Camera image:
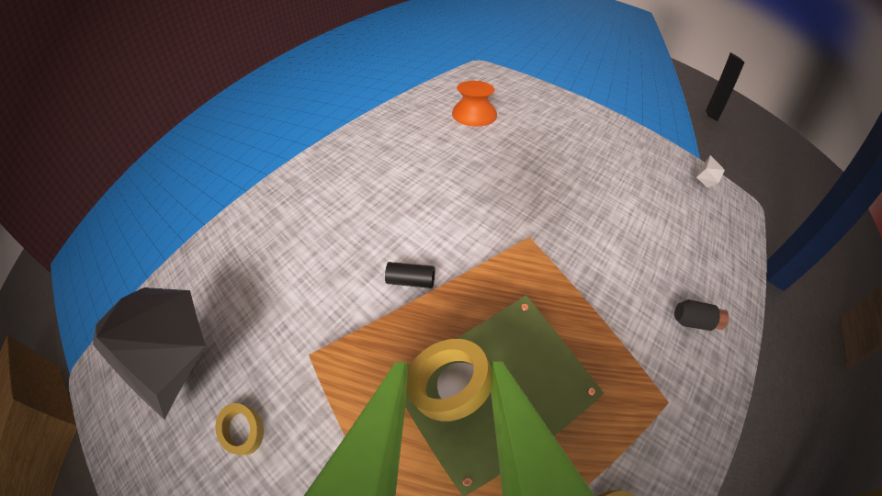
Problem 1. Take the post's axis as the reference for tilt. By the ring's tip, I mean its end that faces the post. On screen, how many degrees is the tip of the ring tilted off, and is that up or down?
20°, down
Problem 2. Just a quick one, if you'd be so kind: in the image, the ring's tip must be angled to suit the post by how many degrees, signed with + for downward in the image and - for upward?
-20°
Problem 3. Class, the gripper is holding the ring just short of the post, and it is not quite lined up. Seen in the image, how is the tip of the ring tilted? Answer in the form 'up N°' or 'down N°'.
down 20°
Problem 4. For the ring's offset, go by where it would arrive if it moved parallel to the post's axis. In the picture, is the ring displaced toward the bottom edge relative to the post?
Yes
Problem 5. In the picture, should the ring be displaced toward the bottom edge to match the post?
No
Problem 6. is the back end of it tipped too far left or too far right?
left
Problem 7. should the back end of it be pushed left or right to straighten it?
right
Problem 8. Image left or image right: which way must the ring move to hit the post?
Image right
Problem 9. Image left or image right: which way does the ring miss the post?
Image left
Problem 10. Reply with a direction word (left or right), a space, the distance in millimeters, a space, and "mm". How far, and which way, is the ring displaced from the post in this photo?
left 3.9 mm
